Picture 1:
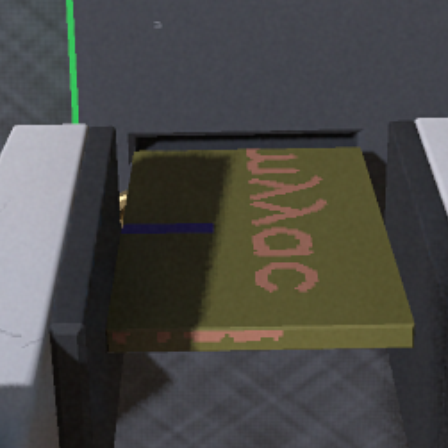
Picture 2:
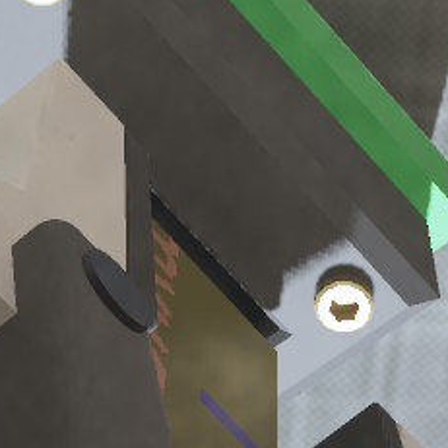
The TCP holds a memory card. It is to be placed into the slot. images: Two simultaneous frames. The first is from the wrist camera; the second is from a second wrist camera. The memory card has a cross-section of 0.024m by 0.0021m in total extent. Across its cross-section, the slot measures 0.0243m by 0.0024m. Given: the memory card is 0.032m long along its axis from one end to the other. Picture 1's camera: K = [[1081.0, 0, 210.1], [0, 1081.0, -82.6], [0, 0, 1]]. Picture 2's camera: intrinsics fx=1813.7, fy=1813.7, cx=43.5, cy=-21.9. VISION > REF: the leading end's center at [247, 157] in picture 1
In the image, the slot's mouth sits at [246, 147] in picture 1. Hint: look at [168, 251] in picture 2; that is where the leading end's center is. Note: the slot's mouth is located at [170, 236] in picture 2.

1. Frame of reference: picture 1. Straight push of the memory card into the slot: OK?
Yes. It's lined up and straight, so push it straight in.
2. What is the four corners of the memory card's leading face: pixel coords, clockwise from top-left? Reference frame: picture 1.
[134, 150], [360, 146], [359, 164], [134, 168]
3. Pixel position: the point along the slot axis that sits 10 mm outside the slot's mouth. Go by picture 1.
[249, 190]
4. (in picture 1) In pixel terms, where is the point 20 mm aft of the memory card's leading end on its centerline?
[254, 257]
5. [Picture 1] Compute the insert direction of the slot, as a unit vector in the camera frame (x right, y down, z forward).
[0.00, -0.23, 0.97]
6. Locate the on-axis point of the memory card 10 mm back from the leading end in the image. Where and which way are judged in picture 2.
[160, 317]
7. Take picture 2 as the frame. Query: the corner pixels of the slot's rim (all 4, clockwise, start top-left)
[57, 136], [80, 118], [280, 333], [257, 349]
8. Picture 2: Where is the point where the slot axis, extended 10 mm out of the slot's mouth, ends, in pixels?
[163, 299]
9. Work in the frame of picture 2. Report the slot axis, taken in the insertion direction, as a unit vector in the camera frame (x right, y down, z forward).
[0.12, -0.34, 0.93]
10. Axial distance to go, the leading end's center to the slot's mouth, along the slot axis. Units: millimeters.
2.6 mm
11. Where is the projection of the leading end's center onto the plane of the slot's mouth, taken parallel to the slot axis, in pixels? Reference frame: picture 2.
[169, 236]
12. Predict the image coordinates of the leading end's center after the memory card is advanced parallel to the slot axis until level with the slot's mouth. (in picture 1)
[246, 147]
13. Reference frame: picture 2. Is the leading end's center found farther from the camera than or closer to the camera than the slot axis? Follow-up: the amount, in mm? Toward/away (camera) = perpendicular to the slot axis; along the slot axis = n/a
0.0 mm
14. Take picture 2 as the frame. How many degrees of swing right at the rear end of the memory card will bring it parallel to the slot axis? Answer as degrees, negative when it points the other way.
0
